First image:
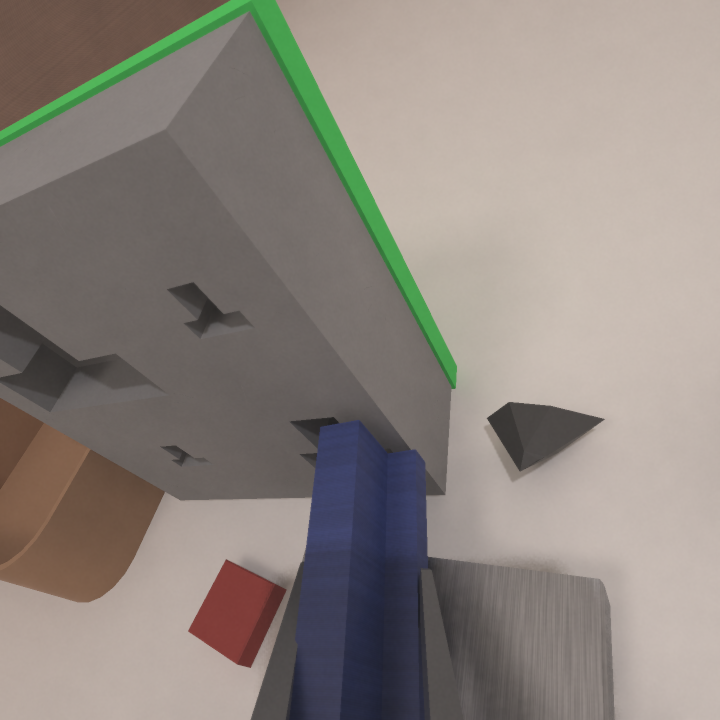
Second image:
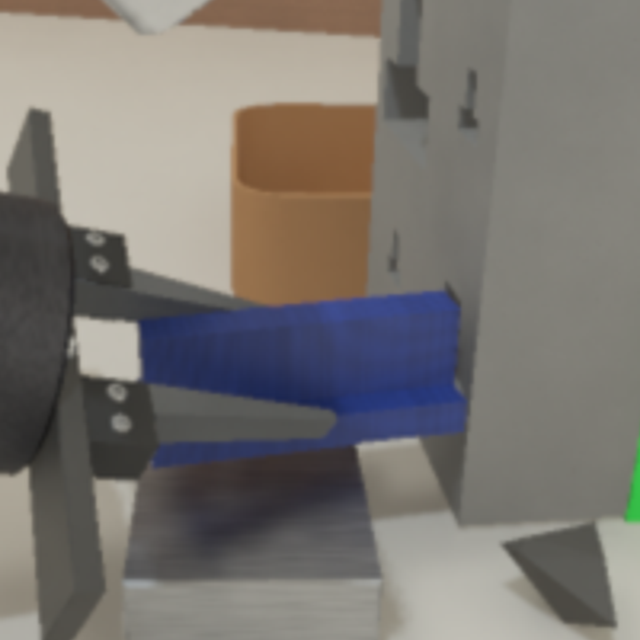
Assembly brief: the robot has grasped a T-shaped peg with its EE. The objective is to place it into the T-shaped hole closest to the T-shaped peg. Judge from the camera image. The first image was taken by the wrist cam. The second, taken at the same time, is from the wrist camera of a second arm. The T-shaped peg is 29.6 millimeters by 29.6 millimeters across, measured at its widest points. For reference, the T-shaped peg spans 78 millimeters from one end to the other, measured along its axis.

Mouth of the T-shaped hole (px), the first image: [336, 445]
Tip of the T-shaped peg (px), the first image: [361, 447]
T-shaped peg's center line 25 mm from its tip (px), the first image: [356, 532]
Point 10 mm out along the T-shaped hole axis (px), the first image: [330, 474]
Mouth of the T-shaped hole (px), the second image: [448, 347]
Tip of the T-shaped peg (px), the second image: [446, 352]
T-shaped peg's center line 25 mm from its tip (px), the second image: [352, 362]
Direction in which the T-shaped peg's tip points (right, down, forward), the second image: [0.98, -0.09, 0.19]
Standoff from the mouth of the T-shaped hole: 3.8 mm
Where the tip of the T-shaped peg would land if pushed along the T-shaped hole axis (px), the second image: [461, 351]
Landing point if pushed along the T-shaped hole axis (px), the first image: [363, 436]

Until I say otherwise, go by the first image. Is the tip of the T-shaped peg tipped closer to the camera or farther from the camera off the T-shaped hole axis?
Farther

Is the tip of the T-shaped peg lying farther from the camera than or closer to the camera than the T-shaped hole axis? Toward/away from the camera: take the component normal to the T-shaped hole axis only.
Closer

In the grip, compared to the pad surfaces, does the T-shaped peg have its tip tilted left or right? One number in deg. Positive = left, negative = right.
0

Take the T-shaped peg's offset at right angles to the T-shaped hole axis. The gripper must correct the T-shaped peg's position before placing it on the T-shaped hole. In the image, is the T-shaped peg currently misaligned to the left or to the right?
To the right

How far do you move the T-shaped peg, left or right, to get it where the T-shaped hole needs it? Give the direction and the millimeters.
7.7 mm left

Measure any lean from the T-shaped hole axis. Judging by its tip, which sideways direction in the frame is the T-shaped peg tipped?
Left

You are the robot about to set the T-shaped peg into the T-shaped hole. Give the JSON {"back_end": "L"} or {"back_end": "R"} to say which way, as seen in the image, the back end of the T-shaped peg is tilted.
{"back_end": "R"}

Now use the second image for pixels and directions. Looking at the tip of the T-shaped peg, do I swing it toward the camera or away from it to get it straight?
Toward

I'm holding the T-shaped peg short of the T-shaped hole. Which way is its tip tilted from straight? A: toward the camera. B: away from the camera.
B

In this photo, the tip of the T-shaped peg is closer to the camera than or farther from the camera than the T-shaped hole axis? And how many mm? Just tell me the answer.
12.3 mm closer

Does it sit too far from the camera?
No.
